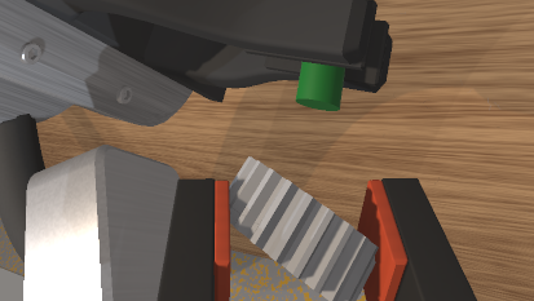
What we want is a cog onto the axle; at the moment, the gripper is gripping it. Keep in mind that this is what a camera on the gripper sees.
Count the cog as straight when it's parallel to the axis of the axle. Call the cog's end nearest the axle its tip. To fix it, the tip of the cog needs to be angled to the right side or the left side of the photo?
It needs to be angled to the left side.
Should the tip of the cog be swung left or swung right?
It should be swung left.
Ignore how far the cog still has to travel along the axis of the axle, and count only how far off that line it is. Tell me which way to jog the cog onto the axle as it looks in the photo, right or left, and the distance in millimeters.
Left, 1.5 millimeters
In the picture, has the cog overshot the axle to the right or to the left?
It has overshot to the right.
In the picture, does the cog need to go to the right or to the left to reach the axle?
It needs to go to the left.
